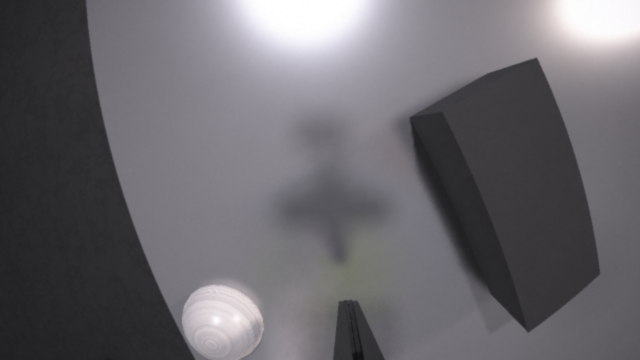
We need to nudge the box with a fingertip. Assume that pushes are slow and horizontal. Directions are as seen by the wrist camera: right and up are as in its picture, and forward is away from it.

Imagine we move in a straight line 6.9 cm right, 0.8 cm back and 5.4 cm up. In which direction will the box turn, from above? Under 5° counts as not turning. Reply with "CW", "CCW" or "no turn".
CW
